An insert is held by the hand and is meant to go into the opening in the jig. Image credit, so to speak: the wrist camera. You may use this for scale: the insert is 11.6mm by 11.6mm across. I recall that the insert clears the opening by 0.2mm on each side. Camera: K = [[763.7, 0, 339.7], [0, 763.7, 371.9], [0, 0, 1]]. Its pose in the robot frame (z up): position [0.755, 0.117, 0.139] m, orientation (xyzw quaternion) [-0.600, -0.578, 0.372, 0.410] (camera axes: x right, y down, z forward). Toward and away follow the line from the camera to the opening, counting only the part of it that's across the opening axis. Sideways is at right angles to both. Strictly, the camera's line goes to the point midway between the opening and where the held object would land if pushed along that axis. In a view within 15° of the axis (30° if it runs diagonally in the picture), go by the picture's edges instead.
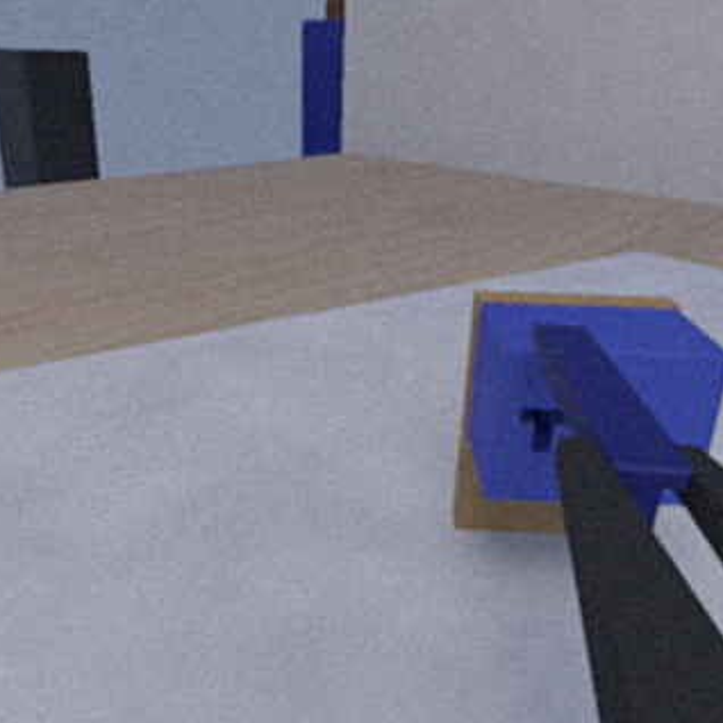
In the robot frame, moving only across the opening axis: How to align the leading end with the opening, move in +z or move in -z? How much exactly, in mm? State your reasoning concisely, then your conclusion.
Move right ≈ -11.2 mm, along [0.08, 0.84, 0.53]
Move away from the camera ≈ 21.6 mm, along [0.05, 0.53, -0.85]
z: -11.2 × 0.53 + 21.6 × -0.85 = -24.3 mm
So: -z, 24.3 mm
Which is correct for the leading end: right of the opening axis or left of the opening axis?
right
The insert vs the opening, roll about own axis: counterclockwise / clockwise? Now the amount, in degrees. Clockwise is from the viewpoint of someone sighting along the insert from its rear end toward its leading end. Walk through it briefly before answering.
Across its leading end, its midline runs from (532, 346) to (576, 349)
Matched to the opening, that would run from (532, 347) to (577, 349)
So it's rolled about 2° clockwise
So: clockwise, 2 deg
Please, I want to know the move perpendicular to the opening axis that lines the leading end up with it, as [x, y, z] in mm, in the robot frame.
[0.2, 1.9, -24.3]
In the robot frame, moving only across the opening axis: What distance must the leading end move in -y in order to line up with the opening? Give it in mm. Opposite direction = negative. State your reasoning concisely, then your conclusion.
Move right ≈ -11.2 mm, along [0.08, 0.84, 0.53]
Move away from the camera ≈ 21.6 mm, along [0.05, 0.53, -0.85]
y: -11.2 × 0.84 + 21.6 × 0.53 = 2.0 mm
So: -2.0
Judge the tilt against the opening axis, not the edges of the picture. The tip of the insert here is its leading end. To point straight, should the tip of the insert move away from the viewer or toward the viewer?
toward
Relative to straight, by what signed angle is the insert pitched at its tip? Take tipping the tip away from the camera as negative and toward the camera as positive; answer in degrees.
-2°
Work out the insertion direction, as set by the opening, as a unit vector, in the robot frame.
[-1.00, 0.09, 0.00]
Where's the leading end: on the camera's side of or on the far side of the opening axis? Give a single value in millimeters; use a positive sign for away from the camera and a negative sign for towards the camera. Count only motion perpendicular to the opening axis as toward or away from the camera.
-21.6
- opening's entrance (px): (543, 431)
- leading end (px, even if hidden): (554, 348)
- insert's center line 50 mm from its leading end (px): (615, 450)
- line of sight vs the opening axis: 30 deg
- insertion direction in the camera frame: [0.03, -0.39, 0.92]
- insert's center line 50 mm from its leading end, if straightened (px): (621, 455)
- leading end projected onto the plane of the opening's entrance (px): (548, 338)
